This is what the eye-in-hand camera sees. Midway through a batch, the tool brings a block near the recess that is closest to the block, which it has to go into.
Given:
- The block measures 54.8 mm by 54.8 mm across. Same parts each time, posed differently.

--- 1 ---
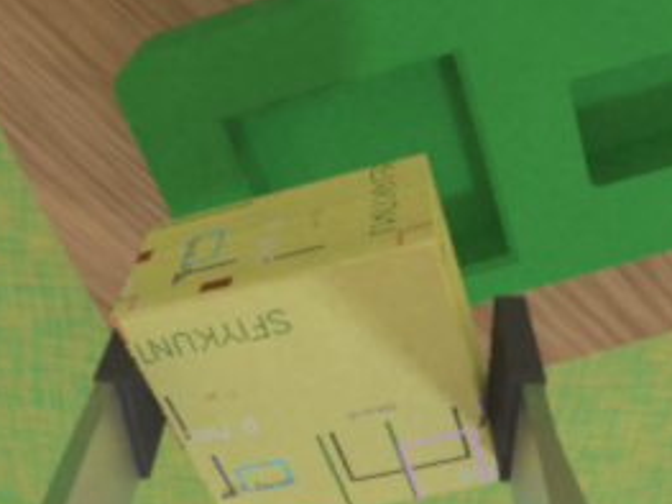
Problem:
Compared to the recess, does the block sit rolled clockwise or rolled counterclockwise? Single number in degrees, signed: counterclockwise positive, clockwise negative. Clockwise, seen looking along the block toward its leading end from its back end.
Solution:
-1

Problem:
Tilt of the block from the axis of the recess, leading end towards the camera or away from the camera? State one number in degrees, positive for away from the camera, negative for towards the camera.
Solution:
1

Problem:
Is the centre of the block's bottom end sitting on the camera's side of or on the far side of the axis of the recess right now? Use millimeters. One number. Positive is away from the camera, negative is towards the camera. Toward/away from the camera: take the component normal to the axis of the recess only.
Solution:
1.5
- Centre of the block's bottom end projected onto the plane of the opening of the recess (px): (336, 198)

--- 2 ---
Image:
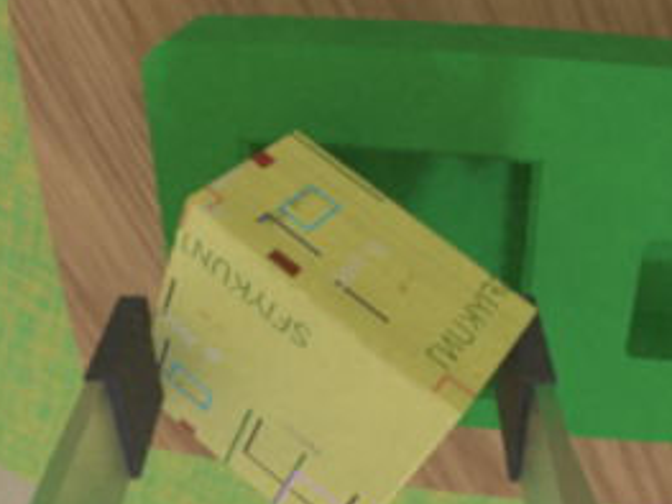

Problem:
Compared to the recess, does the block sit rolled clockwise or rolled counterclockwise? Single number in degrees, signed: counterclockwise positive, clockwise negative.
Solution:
-25

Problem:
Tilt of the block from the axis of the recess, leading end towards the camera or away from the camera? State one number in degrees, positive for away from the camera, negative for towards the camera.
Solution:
-6

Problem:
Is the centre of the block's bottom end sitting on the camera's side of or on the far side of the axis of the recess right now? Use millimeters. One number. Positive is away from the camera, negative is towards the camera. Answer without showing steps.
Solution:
-0.6
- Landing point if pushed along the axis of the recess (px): (375, 273)

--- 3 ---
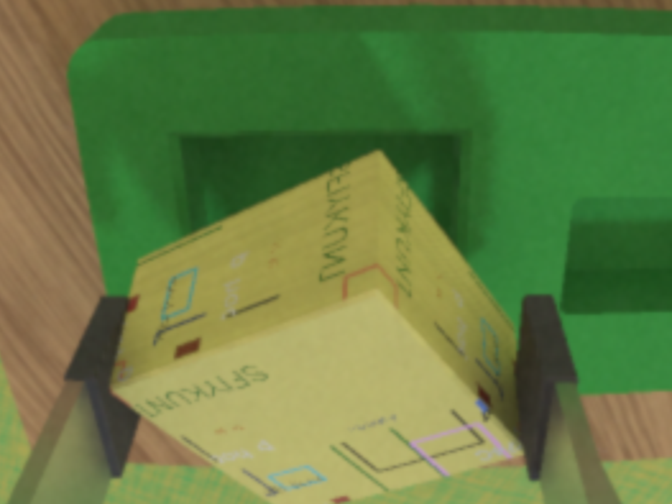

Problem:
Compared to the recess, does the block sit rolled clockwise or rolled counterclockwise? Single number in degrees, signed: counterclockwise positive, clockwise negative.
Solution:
30

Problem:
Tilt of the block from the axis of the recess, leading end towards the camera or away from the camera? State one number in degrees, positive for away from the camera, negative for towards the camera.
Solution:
-15

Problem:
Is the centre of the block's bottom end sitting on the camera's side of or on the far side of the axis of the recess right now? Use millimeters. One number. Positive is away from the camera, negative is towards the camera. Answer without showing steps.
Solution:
-2.9
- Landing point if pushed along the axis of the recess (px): (335, 251)

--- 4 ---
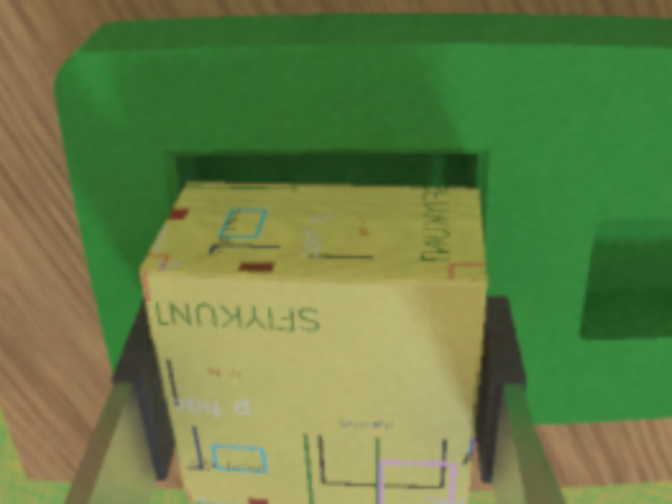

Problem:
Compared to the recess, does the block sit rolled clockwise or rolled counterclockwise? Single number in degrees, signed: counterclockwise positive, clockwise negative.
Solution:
0

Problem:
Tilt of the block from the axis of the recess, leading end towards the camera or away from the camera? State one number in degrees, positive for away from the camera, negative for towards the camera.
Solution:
0

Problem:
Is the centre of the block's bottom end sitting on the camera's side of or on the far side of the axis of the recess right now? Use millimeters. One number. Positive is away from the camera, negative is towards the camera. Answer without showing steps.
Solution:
2.3
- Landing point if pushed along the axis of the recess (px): (335, 296)

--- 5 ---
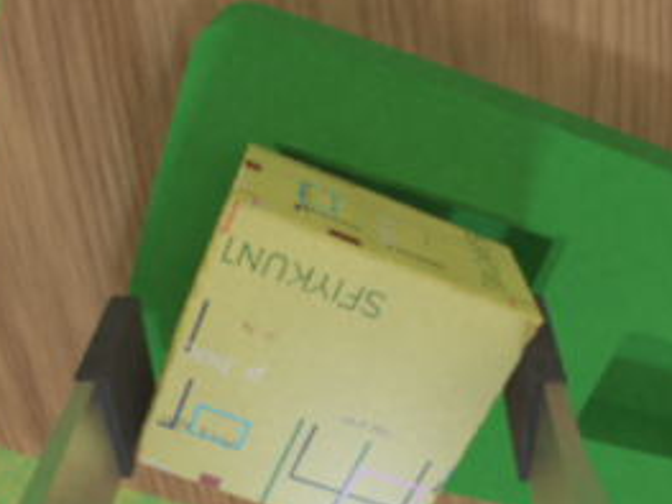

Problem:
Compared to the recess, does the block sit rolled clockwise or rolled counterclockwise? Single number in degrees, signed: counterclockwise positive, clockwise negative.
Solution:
-5

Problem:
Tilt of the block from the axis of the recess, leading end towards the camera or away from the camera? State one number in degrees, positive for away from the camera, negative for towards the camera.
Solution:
3

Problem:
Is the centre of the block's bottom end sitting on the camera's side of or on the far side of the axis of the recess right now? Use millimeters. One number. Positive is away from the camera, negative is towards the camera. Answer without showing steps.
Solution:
-3.3
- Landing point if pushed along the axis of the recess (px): (328, 307)

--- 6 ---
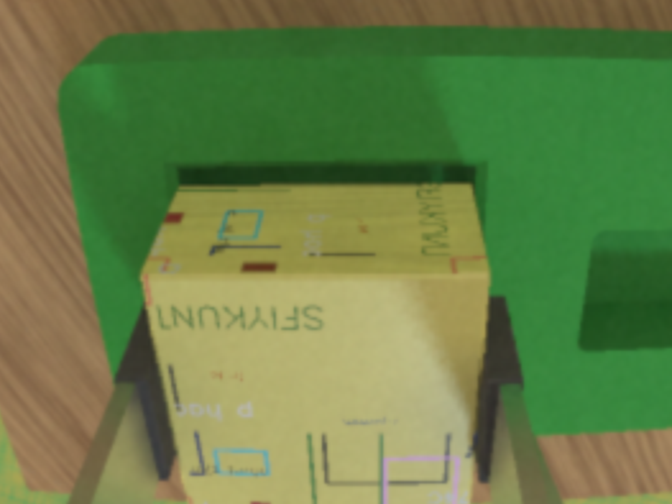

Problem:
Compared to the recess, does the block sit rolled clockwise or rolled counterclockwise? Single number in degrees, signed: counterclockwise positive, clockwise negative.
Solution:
0

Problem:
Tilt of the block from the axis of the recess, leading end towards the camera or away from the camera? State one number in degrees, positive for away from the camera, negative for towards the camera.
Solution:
0

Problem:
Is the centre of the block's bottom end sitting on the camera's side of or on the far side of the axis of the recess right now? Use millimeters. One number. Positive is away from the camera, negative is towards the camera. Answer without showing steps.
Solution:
0.0
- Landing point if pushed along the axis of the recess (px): (329, 297)

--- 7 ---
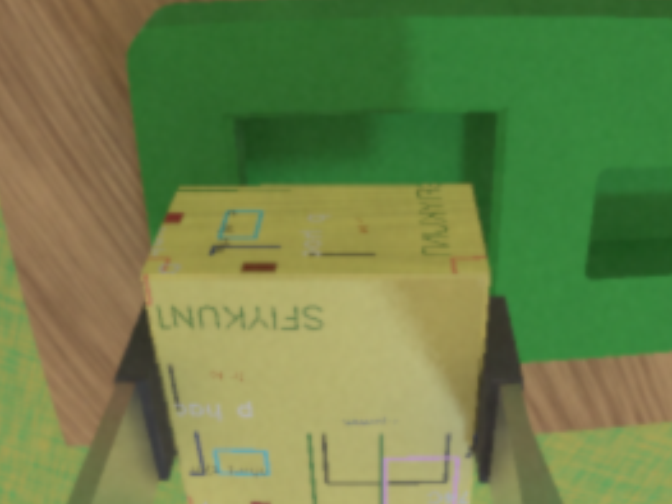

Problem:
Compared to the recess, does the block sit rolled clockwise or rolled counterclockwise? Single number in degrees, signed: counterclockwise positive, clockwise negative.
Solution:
0

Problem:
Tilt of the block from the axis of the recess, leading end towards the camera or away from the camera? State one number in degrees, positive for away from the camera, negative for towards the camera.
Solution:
0

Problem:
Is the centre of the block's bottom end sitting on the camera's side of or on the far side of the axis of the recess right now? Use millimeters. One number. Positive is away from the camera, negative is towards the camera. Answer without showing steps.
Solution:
0.1
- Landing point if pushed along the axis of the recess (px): (328, 236)

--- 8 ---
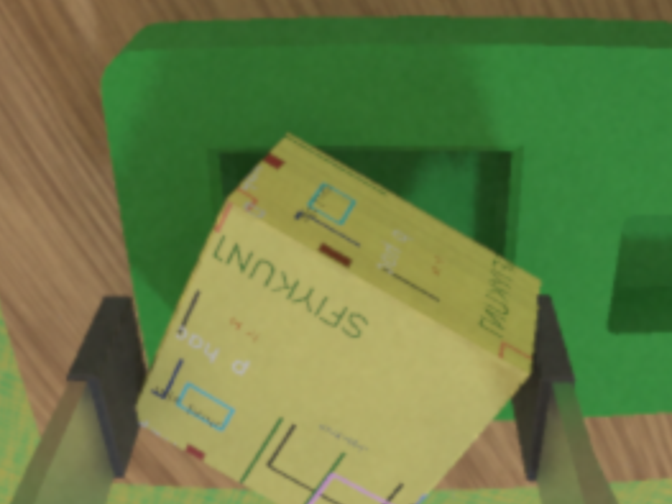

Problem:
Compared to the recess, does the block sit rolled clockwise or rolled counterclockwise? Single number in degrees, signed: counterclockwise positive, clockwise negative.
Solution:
-28

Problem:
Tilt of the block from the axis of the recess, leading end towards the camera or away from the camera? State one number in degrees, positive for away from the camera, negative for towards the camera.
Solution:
2

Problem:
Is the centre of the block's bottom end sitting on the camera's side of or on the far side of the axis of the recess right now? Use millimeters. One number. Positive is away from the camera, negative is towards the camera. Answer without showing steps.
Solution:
1.6
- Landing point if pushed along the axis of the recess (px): (353, 287)
